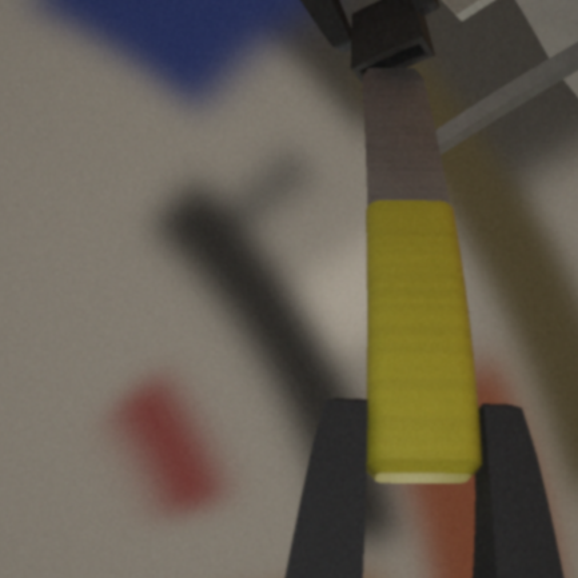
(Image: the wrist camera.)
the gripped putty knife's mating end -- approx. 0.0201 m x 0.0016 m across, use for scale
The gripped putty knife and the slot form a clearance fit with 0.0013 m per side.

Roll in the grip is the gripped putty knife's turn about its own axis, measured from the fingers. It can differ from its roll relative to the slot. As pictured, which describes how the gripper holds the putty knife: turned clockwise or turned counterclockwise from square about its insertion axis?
It's held turned counterclockwise from square.

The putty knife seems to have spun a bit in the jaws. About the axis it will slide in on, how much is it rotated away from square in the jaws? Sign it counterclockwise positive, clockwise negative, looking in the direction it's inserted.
3.6°

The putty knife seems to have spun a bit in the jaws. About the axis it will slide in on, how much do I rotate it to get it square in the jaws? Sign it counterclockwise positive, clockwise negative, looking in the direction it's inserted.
-3.6°

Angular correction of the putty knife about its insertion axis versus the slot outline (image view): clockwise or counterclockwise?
counterclockwise

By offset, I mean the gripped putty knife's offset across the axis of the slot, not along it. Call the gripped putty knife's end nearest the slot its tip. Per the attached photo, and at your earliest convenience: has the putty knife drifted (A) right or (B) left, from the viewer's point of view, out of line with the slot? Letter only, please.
B

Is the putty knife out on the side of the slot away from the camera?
Yes
